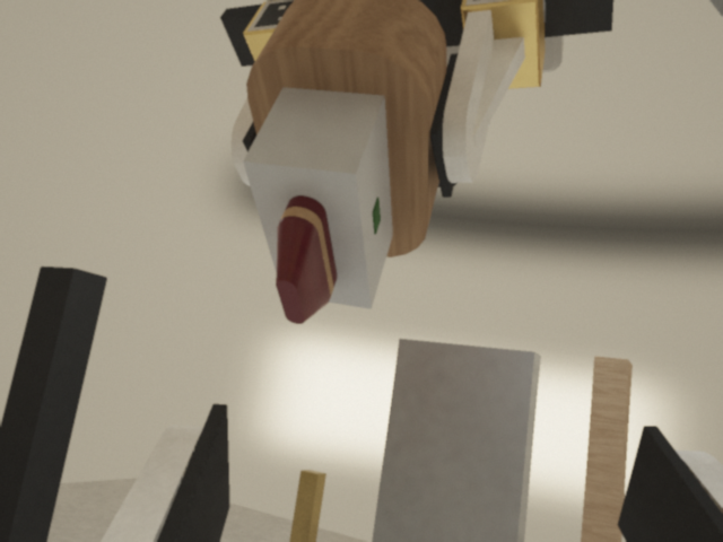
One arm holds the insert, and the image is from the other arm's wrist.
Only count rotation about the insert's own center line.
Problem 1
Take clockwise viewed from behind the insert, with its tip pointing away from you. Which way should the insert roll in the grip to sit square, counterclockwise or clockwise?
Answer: Clockwise
